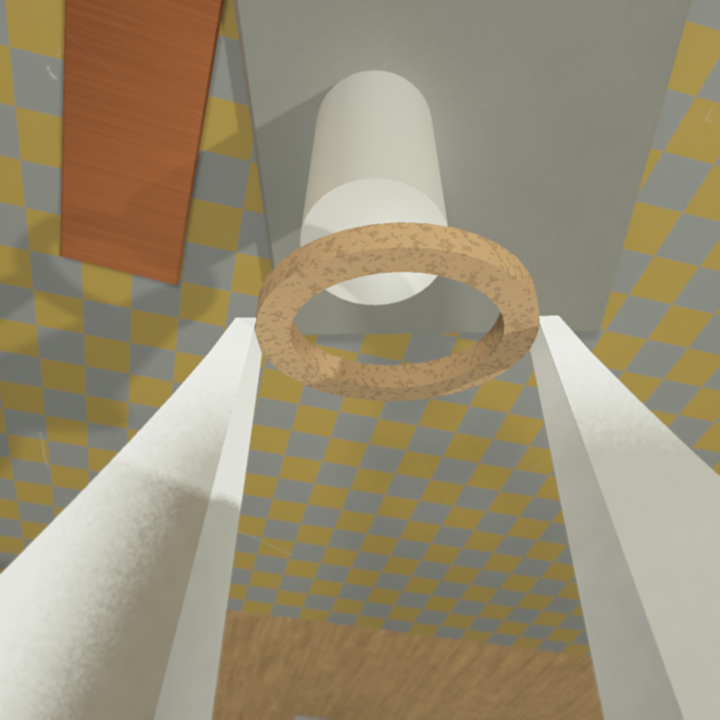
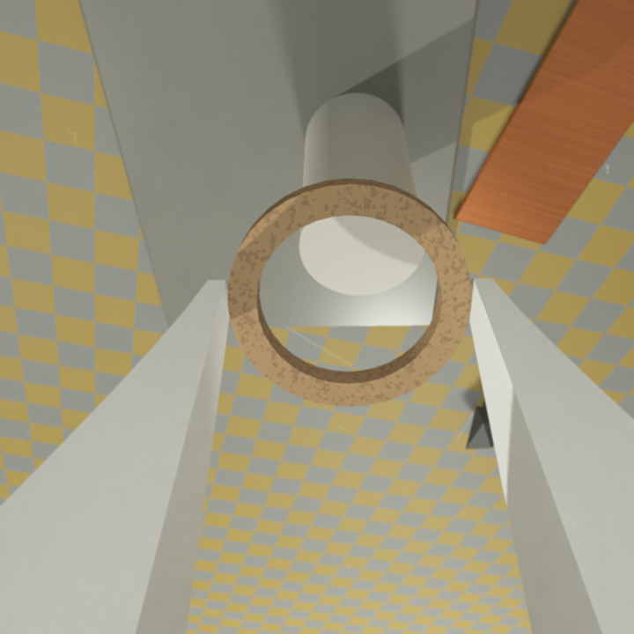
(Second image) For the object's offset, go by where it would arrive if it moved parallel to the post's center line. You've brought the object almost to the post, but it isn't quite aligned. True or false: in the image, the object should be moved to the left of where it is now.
False

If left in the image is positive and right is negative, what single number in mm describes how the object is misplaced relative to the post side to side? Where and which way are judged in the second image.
+2.8 mm

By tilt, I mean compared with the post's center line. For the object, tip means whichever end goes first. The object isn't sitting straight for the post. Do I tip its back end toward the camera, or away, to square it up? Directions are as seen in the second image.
Away

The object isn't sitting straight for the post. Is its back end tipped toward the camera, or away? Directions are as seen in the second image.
Toward

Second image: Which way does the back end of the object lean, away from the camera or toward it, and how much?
Toward the camera, 17 degrees.

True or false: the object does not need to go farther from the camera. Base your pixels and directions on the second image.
False

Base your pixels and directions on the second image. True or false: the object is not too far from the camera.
True
